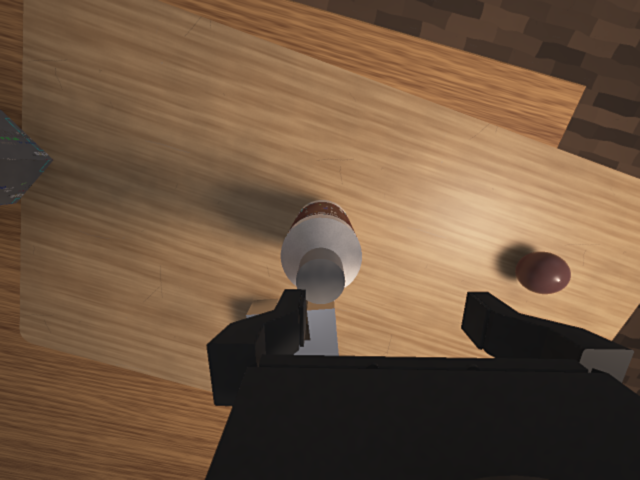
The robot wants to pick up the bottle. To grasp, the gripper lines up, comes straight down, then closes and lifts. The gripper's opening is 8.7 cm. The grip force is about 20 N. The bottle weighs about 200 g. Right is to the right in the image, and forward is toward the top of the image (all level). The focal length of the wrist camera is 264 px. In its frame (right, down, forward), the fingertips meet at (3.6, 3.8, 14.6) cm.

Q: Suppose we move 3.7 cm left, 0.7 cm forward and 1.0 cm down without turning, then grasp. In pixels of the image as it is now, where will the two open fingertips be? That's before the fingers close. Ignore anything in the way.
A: (244, 287) and (393, 289)

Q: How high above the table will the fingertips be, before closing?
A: 13.1 cm

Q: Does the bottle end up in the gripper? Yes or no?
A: Yes
